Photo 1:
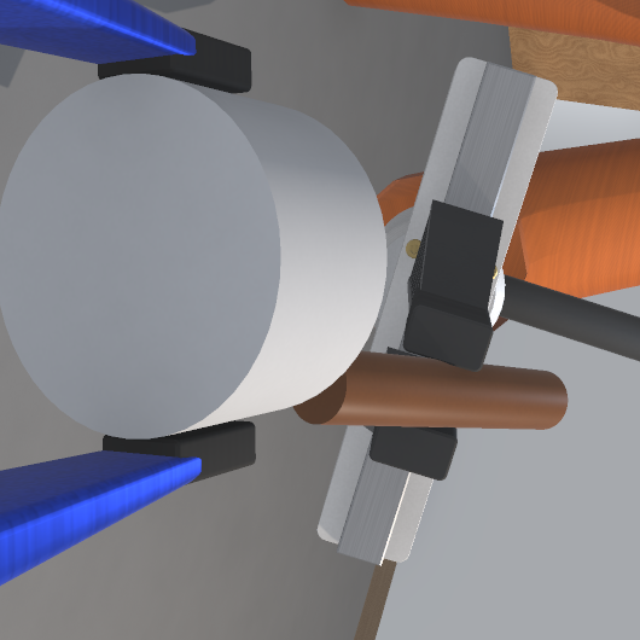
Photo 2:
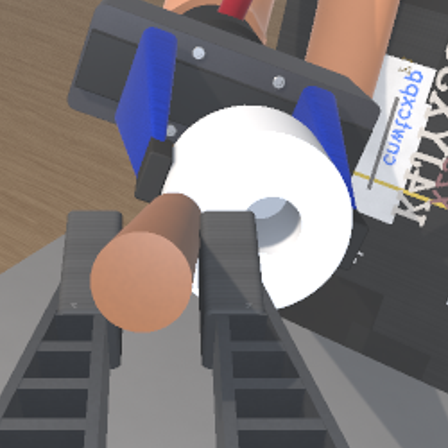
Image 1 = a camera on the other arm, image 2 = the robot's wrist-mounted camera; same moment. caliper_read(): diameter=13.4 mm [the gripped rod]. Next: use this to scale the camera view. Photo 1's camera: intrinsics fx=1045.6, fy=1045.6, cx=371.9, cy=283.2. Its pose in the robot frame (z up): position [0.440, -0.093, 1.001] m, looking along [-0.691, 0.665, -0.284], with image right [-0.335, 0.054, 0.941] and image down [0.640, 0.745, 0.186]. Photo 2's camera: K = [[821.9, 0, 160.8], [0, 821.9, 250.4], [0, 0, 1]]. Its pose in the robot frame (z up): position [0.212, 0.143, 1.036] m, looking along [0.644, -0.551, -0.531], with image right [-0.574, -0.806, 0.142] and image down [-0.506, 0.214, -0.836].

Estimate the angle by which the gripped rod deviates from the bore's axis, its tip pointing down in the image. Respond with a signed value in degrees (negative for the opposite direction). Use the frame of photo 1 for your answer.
-9
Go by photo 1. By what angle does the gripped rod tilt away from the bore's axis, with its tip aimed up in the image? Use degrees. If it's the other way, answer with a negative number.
9
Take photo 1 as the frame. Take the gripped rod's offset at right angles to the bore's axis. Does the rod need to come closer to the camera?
Yes.
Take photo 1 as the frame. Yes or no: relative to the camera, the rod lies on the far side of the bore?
Yes
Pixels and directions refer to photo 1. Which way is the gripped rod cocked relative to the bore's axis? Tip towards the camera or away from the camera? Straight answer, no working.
away
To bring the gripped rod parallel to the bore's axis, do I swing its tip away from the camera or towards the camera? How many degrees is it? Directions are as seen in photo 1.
towards, 12 degrees
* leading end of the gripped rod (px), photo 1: (317, 385)
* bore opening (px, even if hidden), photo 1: (256, 234)
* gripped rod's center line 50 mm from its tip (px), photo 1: (478, 395)
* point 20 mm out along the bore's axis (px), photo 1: (321, 236)
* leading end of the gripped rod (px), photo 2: (173, 222)
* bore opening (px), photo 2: (271, 225)
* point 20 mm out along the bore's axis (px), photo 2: (281, 256)
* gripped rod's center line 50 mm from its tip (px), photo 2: (156, 254)
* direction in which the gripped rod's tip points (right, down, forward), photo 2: [0.07, -0.14, 0.99]
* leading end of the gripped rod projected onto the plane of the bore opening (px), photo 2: (173, 195)
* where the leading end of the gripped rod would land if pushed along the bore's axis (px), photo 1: (254, 398)
